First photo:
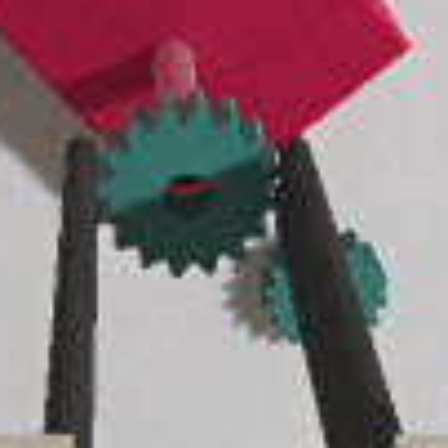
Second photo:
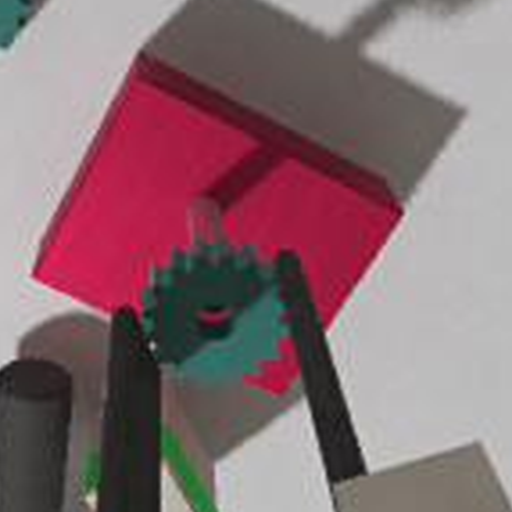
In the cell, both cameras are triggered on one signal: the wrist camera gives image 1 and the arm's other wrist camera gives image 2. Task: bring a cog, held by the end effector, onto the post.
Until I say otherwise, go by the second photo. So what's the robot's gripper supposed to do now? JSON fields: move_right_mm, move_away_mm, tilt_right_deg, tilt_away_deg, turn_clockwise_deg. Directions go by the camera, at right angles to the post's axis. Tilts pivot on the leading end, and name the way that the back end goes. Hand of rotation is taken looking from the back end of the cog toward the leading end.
{"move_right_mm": 0.0, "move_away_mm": 0.0, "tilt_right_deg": 0, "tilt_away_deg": 0, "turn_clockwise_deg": 0}
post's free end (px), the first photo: (184, 167)
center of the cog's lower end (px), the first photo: (184, 170)
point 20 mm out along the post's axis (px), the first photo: (192, 239)
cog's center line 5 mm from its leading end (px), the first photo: (186, 187)
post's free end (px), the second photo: (212, 298)
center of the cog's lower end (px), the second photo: (213, 301)
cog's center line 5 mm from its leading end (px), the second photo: (214, 315)
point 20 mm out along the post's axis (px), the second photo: (219, 356)
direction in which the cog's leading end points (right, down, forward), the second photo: [0.03, -0.42, 0.91]
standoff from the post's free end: 1.1 mm
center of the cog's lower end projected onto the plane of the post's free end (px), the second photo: (213, 298)
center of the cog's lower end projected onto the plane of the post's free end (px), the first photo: (184, 167)
